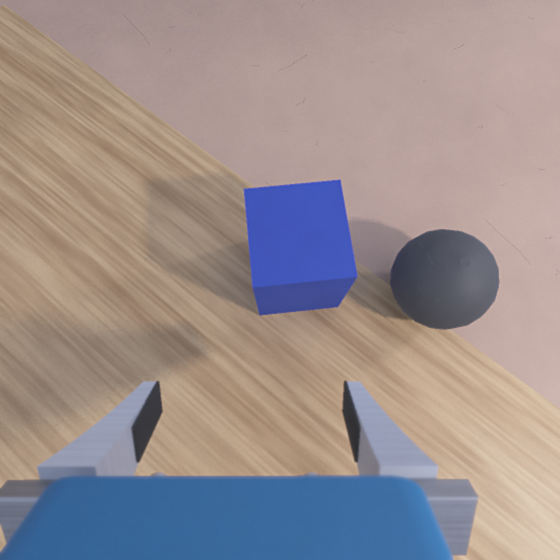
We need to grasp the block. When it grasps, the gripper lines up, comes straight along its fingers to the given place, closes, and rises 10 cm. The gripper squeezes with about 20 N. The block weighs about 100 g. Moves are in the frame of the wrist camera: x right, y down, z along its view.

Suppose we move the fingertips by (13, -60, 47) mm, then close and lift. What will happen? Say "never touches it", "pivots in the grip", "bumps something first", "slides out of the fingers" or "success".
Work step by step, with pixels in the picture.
Open fingertips: (218, 242) and (353, 242)
Their height above the table: 36 mm
Way in: clear.
The fingers overlap it by 28 mm from their tips.
Width at the pads: 43 mm
Once gripped, the pads press on it head-on.
Weight: about 100 g
Center of mass: (295, 254)
The pads can hold that.
Answer: success
